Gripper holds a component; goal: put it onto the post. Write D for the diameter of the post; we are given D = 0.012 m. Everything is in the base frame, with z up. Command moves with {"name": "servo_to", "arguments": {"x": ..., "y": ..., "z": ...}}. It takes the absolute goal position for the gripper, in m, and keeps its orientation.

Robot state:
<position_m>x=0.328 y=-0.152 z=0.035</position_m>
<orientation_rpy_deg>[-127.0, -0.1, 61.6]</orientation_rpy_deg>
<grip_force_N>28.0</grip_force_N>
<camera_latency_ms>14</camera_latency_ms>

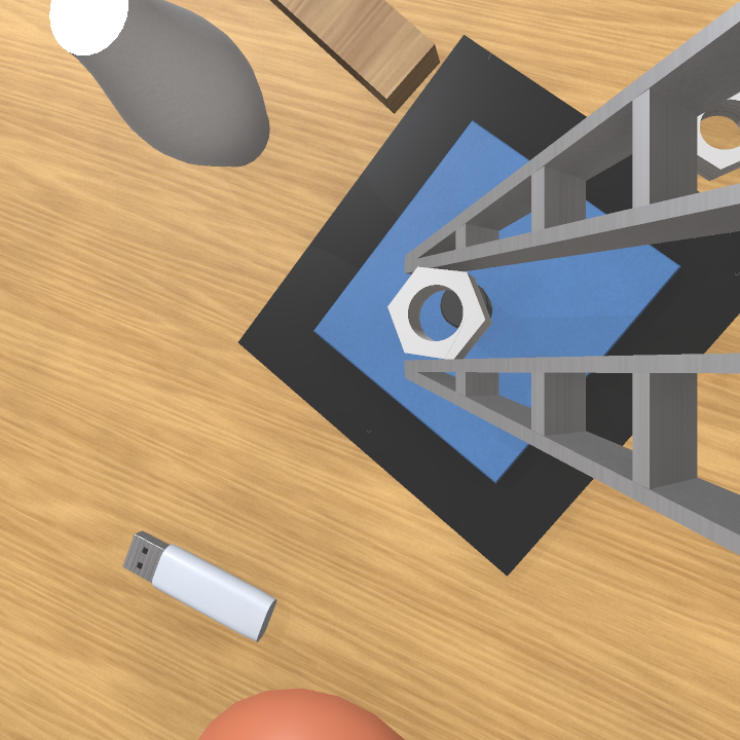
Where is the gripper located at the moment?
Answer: x=0.328 y=-0.152 z=0.035
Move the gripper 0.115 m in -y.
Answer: {"name": "servo_to", "arguments": {"x": 0.328, "y": -0.267, "z": 0.035}}
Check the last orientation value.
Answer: [-127.0, -0.1, 61.6]
